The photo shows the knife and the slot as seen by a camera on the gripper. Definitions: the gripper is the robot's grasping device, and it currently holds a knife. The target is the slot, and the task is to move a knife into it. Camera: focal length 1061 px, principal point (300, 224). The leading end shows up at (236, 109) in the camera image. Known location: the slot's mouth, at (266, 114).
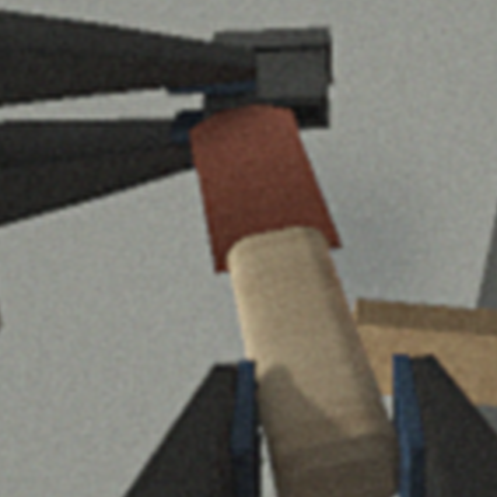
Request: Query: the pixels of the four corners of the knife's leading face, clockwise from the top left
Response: (216, 112), (256, 104), (257, 107), (217, 115)
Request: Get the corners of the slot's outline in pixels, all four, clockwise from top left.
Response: (211, 108), (320, 104), (321, 121), (212, 125)
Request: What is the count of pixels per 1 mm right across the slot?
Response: 4.5
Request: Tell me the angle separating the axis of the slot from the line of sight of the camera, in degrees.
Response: 18 deg
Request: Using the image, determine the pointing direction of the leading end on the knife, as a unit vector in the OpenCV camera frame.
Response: [-0.16, -0.48, 0.86]
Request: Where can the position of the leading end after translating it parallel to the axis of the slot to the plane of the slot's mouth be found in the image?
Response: (237, 104)
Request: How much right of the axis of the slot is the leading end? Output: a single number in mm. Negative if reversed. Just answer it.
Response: -6.7
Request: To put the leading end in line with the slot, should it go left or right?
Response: Right
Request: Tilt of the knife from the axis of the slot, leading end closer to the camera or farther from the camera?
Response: Closer
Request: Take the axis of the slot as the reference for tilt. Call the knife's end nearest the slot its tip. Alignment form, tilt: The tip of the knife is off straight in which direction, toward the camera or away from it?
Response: The tip is off straight by 4° toward the camera.
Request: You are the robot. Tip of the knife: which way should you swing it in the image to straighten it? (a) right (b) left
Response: a
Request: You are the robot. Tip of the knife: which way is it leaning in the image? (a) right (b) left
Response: b
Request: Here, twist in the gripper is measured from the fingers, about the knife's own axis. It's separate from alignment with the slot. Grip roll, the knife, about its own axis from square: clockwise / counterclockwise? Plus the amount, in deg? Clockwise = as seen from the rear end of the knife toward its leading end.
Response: Counterclockwise, 6 deg
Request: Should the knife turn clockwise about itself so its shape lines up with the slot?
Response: Yes
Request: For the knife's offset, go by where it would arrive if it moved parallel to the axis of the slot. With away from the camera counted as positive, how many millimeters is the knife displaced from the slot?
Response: -1.4 mm
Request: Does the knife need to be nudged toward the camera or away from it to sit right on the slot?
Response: Away from it
